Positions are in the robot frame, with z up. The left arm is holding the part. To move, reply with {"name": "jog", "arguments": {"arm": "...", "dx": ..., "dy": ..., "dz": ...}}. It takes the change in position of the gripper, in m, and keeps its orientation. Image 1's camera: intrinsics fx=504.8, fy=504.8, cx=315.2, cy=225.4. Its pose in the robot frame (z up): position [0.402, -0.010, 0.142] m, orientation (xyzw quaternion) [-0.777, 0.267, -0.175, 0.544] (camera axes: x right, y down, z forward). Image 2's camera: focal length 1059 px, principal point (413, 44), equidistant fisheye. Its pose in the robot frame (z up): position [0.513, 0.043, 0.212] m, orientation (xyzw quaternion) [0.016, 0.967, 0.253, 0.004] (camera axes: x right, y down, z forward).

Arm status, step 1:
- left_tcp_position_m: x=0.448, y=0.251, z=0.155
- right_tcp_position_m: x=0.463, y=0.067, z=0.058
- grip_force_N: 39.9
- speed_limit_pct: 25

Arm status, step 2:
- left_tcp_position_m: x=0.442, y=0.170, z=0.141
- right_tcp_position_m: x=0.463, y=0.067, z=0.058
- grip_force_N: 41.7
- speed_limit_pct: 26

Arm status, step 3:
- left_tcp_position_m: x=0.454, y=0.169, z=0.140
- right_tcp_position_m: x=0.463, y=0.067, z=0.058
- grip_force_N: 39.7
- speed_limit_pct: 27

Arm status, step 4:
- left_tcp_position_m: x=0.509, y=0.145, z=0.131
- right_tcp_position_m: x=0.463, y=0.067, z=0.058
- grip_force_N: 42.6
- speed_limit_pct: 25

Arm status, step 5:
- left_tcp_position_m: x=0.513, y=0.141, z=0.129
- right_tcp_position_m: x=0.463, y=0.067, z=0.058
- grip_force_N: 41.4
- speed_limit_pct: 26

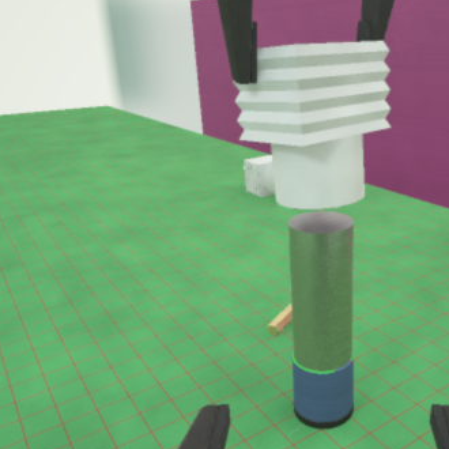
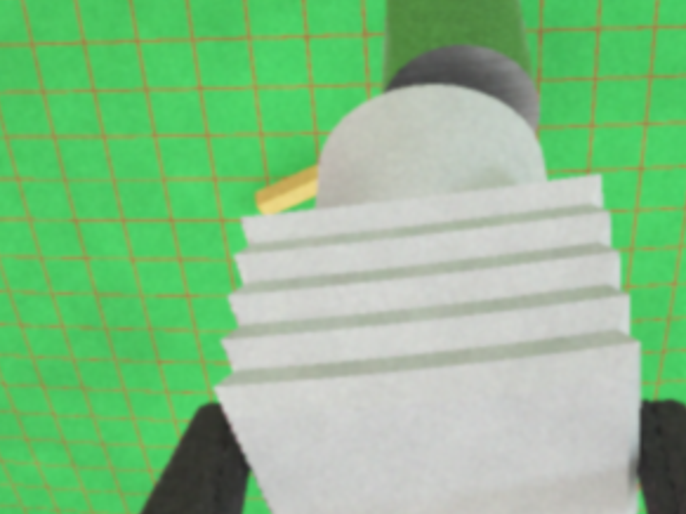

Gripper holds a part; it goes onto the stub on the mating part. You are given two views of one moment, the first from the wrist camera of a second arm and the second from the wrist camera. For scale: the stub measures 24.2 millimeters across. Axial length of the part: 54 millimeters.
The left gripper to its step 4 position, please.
{"name": "jog", "arguments": {"arm": "left", "dx": -0.004, "dy": 0.004, "dz": 0.002}}
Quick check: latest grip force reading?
41.4 N
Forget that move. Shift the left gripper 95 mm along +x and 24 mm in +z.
{"name": "jog", "arguments": {"arm": "left", "dx": 0.095, "dy": 0.000, "dz": 0.024}}
